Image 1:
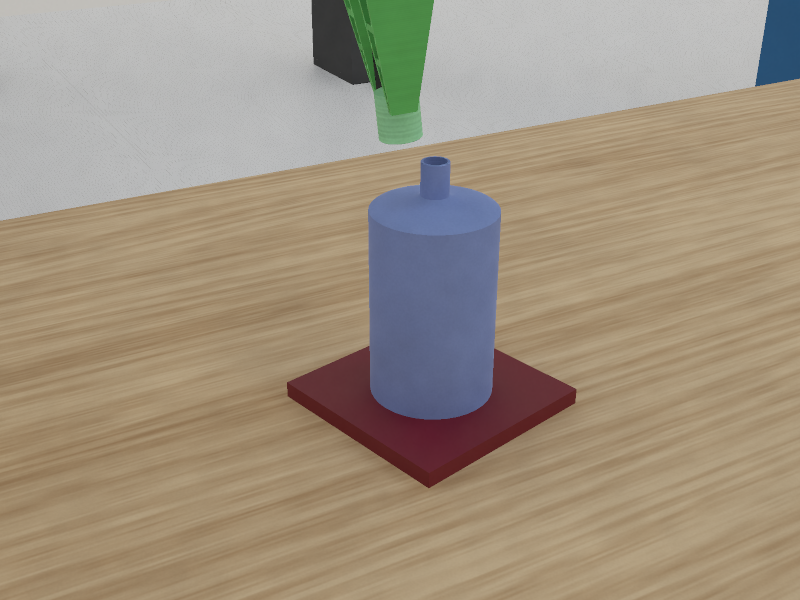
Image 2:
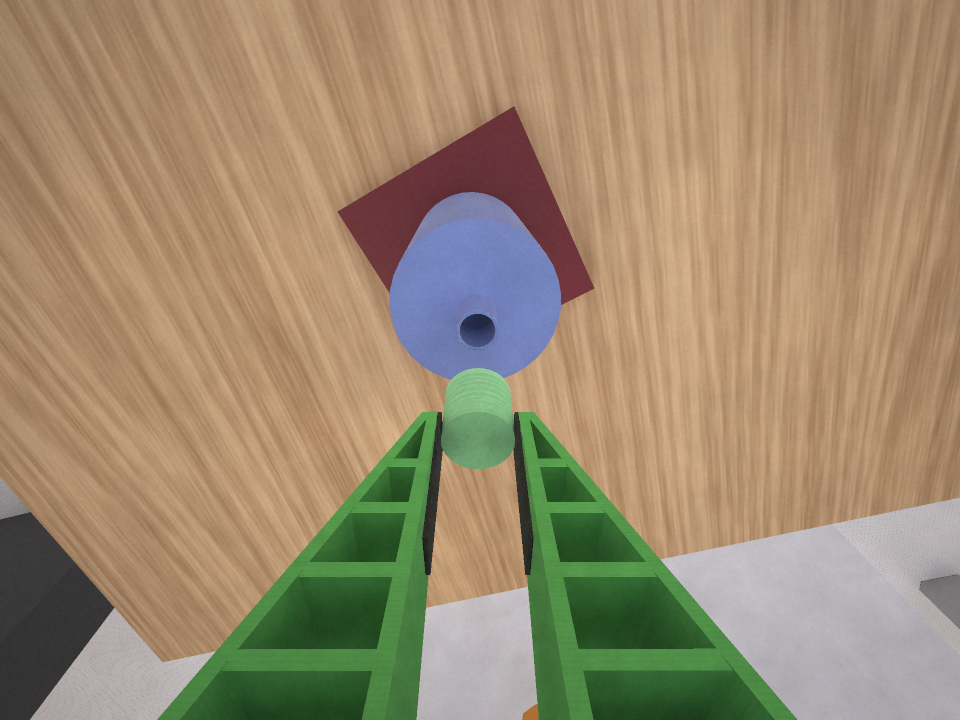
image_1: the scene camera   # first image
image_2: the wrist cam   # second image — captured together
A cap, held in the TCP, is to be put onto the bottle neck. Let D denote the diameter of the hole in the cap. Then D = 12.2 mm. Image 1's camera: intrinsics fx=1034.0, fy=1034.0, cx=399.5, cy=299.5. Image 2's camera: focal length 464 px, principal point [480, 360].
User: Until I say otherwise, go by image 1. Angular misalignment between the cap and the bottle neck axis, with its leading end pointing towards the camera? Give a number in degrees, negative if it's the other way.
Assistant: 0
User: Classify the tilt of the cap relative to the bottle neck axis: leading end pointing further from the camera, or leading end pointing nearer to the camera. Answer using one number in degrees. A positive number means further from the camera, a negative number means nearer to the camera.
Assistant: 0
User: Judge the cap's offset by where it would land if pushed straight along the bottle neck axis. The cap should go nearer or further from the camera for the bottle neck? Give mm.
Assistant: Further, 3.2 mm.
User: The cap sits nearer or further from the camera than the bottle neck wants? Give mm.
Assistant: Nearer, 3.2 mm.
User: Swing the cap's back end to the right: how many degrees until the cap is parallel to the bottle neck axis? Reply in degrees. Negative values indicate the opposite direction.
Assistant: 6
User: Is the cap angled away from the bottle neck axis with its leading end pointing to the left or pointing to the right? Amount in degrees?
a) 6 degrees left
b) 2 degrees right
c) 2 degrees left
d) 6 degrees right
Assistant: d
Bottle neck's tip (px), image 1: [435, 161]
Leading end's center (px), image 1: [400, 137]
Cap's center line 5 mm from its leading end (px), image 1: [399, 123]
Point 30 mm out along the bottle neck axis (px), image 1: [437, 74]
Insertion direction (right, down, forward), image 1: [0.00, 0.89, 0.46]
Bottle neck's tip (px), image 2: [477, 330]
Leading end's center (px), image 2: [478, 395]
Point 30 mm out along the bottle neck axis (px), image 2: [482, 391]
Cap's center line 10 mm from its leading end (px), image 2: [478, 422]
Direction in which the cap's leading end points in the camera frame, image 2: [0.00, -0.51, 0.86]
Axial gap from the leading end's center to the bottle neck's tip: 9.3 mm
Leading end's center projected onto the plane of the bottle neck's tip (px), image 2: [477, 376]
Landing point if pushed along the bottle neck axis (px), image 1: [400, 163]
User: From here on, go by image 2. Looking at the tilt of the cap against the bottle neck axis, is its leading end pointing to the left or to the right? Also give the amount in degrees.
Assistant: 2 degrees right
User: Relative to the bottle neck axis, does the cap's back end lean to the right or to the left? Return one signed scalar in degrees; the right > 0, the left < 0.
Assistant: -2
